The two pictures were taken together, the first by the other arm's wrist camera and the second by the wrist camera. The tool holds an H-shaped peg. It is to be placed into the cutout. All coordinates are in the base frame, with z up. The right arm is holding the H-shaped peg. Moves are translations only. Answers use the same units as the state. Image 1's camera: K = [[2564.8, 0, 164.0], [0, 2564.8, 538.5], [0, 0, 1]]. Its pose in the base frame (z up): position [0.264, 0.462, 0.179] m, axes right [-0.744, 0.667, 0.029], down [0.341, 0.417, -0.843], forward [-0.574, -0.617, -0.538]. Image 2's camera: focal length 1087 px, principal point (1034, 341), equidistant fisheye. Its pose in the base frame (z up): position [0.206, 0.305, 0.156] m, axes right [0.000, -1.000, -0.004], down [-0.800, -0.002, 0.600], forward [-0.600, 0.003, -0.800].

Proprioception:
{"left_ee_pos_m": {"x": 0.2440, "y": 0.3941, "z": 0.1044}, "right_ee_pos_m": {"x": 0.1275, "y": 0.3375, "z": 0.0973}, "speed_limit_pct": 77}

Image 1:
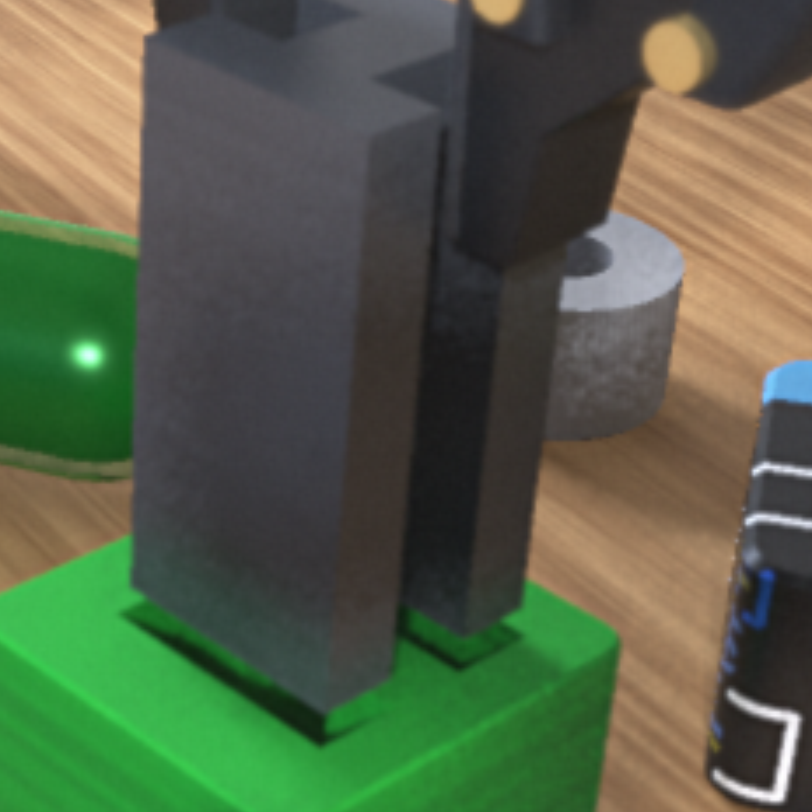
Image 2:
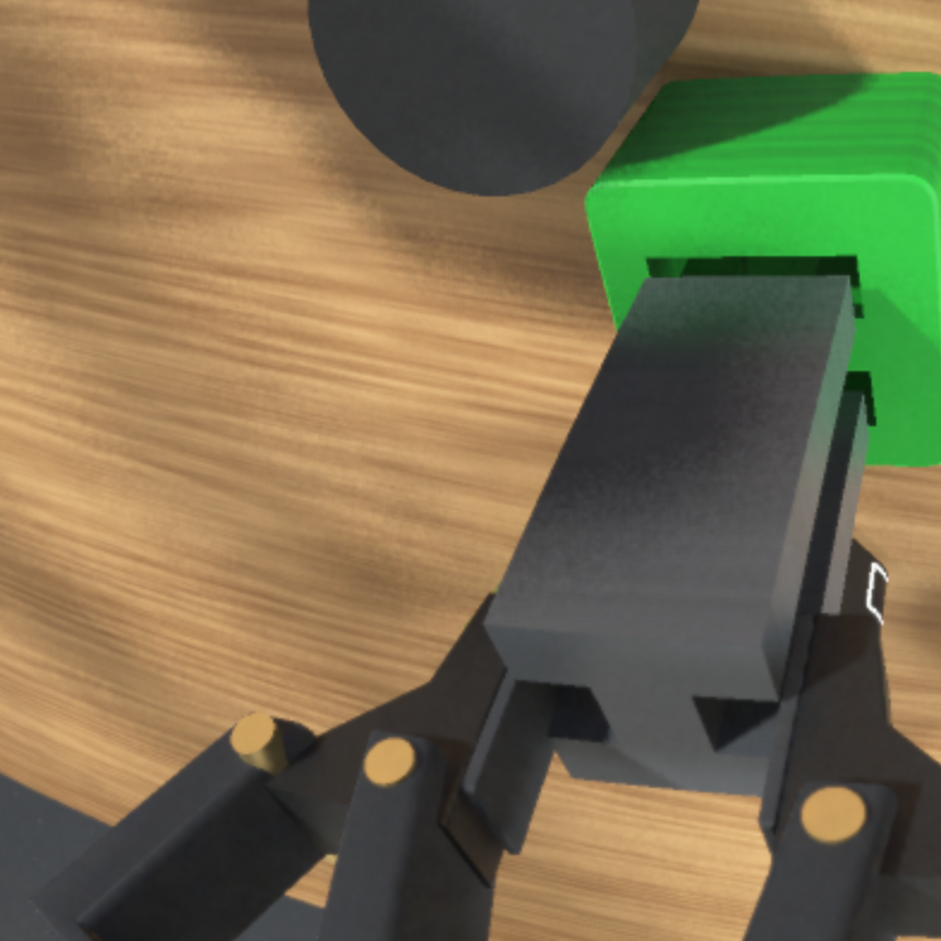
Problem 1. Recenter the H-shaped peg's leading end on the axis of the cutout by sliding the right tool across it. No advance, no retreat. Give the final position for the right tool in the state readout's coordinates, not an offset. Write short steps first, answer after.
Now at {"x": 0.1275, "y": 0.3375, "z": 0.0973}
Move by {"x": 0.0004, "y": 0.0000, "z": 0.0000}
x: 0.1275 + 0.0004 = 0.1279
y: 0.3375 + 0.0000 = 0.3375
z: 0.0973 + 0.0000 = 0.0973
Answer: {"x": 0.1279, "y": 0.3375, "z": 0.0973}
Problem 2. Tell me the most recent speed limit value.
77%
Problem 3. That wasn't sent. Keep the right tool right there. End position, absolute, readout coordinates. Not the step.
{"x": 0.1275, "y": 0.3375, "z": 0.0973}
